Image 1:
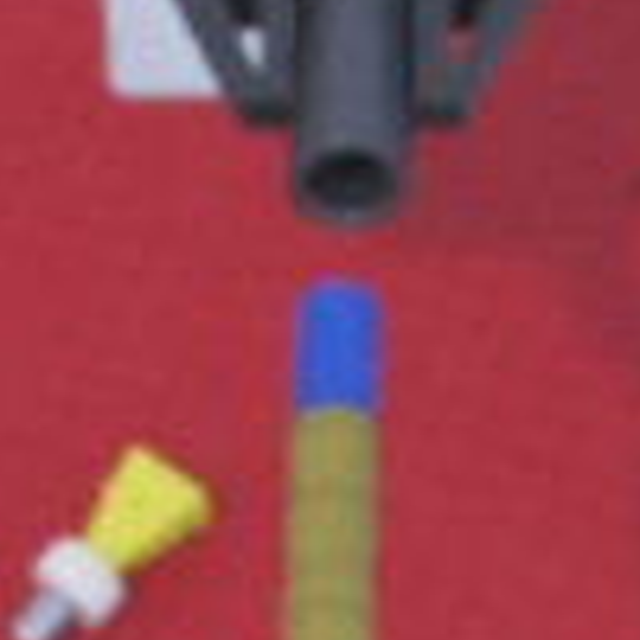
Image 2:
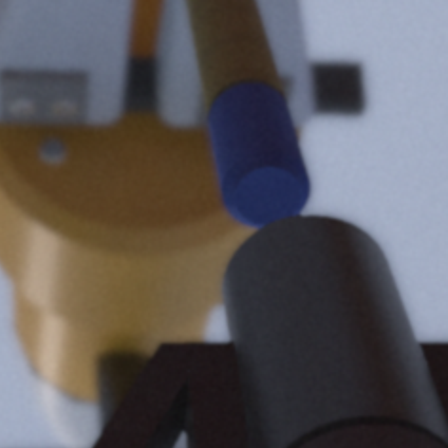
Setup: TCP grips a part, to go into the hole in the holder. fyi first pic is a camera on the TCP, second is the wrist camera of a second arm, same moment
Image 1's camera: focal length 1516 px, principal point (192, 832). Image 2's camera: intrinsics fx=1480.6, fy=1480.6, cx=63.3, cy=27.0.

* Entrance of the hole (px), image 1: (348, 189)
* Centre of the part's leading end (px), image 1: (337, 302)
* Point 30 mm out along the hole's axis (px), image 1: (341, 444)
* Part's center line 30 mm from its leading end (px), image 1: (329, 580)
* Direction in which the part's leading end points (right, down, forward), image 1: [0.06, -0.94, 0.34]
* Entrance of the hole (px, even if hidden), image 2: (305, 284)
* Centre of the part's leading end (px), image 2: (268, 196)
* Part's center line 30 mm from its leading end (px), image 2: (230, 42)
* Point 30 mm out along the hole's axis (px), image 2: (256, 98)
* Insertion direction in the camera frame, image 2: [0.00, 0.40, -0.91]
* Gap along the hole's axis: 15.0 mm
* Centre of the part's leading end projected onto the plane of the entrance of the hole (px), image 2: (294, 301)
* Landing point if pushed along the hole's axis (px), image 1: (341, 177)
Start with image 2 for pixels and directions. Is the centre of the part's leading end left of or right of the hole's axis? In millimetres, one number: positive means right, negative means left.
-1.1
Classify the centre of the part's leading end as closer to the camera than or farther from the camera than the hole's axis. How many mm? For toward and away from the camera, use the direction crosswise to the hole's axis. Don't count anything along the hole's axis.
Farther, 1.2 mm
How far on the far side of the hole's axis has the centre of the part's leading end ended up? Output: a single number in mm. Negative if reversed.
1.2
